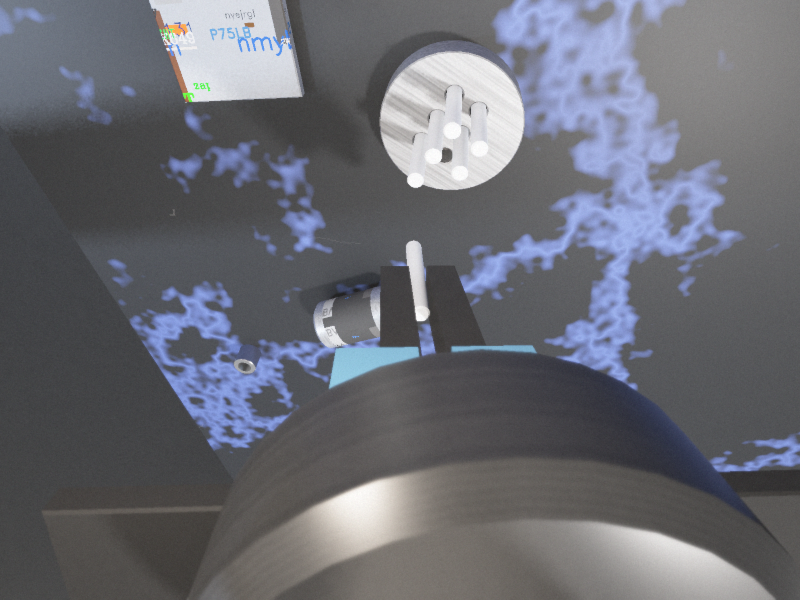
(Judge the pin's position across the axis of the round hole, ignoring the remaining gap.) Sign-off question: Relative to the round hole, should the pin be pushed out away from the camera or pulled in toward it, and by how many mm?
In toward the camera, 21.7 mm
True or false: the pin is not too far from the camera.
False
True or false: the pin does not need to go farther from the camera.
True
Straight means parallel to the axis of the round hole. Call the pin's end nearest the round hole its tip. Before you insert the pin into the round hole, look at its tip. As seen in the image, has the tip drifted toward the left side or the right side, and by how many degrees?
The left side, 7 degrees
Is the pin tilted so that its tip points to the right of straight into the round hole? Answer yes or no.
no
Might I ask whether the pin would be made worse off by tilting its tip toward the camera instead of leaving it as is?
No
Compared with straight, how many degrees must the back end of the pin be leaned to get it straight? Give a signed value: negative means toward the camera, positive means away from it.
+9°
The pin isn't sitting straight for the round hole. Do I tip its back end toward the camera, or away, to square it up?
Away
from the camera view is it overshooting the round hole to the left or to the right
to the left
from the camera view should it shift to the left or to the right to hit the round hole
to the right
